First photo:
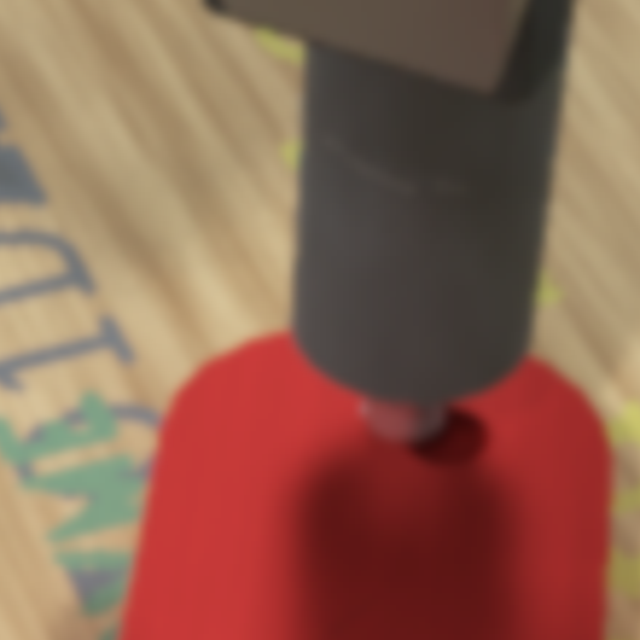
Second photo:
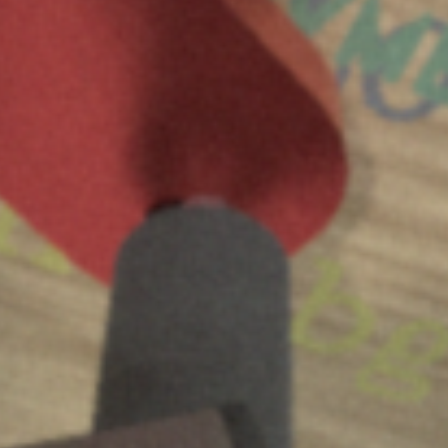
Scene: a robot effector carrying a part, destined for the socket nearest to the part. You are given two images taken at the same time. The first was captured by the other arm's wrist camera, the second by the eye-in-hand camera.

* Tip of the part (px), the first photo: x=403, y=413
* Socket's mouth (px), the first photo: x=446, y=434
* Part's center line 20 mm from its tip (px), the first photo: x=426, y=160
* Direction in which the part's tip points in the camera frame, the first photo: [0.00, 0.66, 0.75]
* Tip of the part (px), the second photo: x=205, y=217
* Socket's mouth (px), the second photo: x=173, y=222
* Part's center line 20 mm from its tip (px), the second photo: x=195, y=380
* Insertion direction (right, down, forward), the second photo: [0.01, -0.49, 0.87]
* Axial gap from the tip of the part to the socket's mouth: 0 mm
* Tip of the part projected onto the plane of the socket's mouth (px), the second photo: x=205, y=214
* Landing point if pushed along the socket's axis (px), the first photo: x=402, y=418

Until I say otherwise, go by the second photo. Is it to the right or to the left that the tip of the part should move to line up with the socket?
Left

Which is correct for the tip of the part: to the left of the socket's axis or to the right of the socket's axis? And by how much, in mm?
Right, 3 mm
